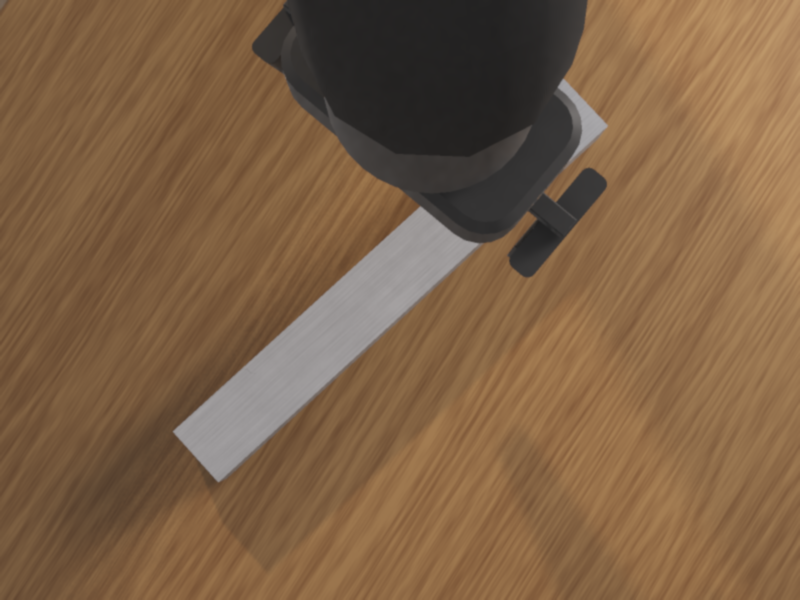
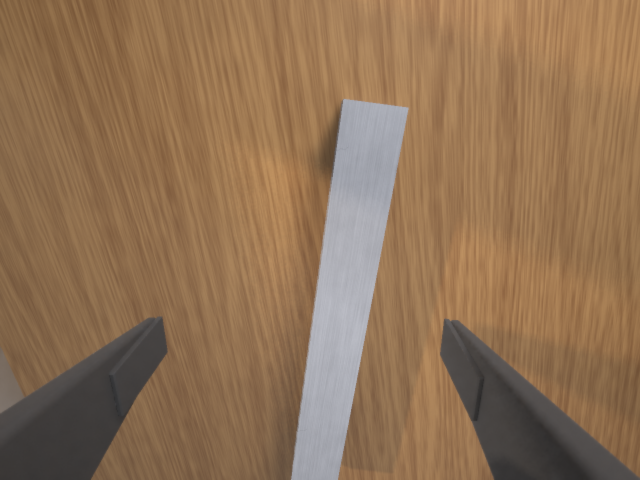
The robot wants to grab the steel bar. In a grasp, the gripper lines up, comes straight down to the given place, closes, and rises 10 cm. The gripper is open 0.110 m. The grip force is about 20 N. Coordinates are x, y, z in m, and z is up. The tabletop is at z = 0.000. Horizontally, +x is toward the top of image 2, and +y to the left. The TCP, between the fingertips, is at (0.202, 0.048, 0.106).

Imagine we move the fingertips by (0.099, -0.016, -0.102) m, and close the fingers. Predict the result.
It slips out of the fingers as they lift.

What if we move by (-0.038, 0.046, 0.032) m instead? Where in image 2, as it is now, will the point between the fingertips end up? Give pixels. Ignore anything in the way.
(168, 478)

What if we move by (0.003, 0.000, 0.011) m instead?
(300, 344)

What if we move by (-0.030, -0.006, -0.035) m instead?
(319, 348)

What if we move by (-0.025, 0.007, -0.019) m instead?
(291, 358)

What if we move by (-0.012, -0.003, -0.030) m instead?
(312, 322)

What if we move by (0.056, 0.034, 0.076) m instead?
(51, 288)

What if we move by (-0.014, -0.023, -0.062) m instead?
(350, 295)

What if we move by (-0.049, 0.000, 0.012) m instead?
(302, 457)
